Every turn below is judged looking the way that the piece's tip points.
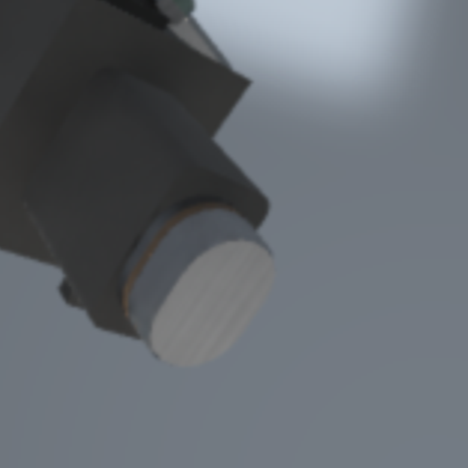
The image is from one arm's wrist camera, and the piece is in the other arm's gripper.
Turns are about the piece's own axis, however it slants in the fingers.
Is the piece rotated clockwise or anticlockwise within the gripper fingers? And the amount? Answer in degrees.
Clockwise, 19 degrees
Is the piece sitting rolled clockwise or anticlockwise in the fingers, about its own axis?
Clockwise
